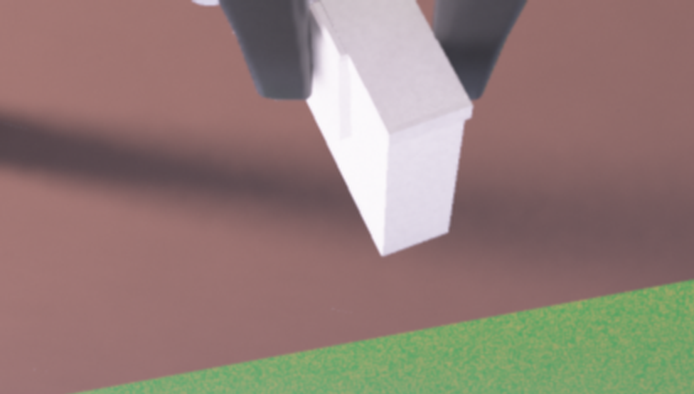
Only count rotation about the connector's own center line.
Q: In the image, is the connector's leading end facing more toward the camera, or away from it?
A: away
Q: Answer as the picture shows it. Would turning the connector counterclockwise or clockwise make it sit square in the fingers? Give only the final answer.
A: clockwise
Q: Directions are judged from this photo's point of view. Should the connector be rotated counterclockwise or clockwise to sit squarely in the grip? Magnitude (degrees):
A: clockwise, 24°
